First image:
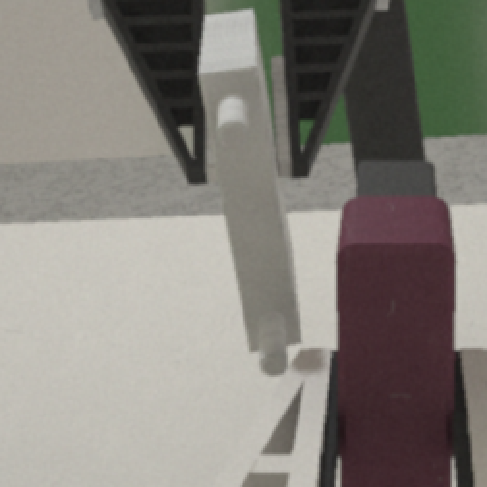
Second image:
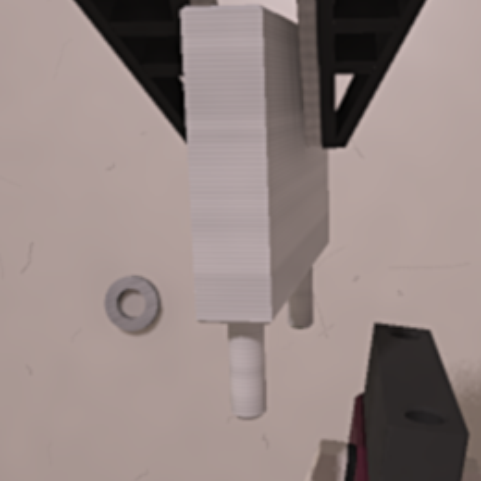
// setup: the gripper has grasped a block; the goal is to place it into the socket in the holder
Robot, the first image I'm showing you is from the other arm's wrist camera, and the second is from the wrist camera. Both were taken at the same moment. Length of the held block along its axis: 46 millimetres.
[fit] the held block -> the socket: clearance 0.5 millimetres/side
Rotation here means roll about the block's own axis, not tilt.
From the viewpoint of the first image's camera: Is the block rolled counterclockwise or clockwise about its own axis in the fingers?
Counterclockwise
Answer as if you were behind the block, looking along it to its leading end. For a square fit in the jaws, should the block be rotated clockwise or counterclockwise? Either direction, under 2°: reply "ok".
Counterclockwise
